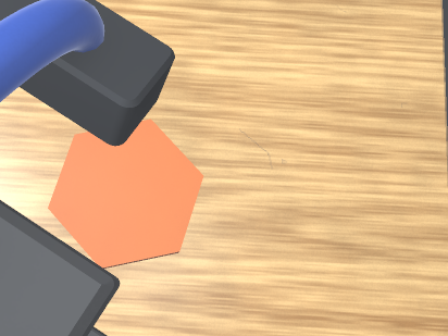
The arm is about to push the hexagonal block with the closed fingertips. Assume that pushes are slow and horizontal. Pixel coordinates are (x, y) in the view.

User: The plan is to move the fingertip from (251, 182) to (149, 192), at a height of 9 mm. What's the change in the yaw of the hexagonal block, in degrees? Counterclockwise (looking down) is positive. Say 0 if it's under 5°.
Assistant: 0
